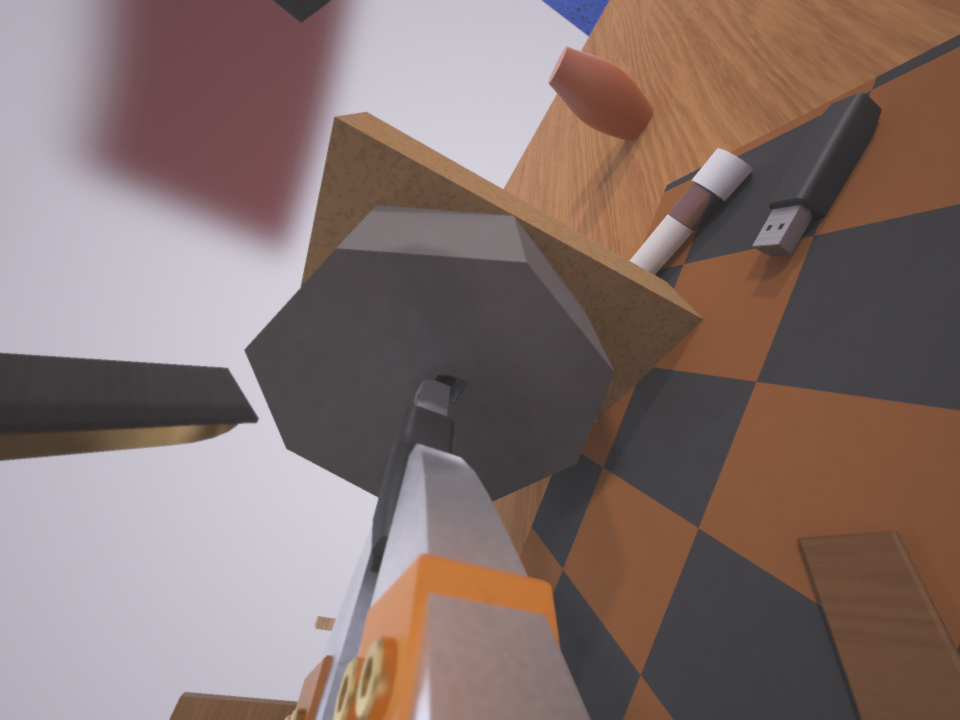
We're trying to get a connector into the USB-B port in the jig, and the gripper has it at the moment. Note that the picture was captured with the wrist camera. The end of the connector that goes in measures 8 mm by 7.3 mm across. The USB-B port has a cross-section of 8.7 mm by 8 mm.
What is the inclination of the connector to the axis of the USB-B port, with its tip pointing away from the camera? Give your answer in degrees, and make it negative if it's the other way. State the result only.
0
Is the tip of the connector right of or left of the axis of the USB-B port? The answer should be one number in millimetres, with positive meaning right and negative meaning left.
-4
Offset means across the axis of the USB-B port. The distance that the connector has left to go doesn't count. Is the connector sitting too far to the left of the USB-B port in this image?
Yes
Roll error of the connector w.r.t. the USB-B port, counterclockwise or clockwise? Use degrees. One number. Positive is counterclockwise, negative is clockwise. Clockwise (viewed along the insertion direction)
-1
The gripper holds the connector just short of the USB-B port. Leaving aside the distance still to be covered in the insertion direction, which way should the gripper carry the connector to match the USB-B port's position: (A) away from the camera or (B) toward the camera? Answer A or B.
A
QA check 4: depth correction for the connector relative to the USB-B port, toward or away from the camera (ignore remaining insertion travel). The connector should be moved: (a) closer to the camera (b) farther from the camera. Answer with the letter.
b
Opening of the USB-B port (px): [447, 388]
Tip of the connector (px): [432, 390]
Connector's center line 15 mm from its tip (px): [424, 433]
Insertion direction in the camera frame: [0.01, -0.62, 0.79]
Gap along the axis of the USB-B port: 3 mm
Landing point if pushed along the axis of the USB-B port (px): [433, 382]
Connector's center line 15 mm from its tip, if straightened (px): [425, 433]
